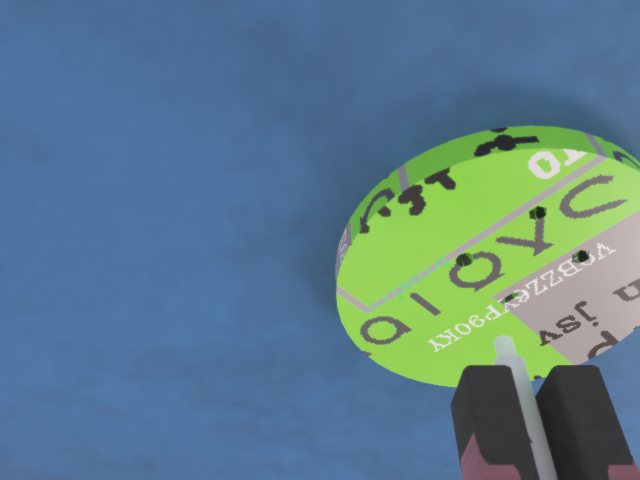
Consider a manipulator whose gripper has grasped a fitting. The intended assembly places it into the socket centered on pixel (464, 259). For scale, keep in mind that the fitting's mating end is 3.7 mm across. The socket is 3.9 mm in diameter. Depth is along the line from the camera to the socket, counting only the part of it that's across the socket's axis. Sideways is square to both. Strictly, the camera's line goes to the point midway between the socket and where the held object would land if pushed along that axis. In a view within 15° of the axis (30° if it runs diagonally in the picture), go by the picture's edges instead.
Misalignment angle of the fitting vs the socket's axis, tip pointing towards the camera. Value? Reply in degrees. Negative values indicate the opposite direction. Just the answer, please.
+6
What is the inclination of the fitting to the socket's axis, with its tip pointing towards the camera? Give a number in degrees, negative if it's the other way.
+6
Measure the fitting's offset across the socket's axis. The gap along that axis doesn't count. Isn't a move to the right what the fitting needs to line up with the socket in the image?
No
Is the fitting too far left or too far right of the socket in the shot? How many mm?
Right, 3 mm
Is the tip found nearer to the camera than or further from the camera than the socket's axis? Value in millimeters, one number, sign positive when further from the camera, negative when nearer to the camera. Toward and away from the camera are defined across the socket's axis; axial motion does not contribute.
+8
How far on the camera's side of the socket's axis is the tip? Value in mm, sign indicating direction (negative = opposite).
-8
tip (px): (502, 340)
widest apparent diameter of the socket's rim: 19 px
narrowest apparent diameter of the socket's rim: 13 px
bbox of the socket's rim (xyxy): [455, 253, 474, 266]
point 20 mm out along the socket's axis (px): (485, 333)
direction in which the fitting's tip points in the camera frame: [-0.01, -0.75, 0.66]
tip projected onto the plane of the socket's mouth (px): (484, 280)
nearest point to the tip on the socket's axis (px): (481, 319)
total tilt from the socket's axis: 7 deg
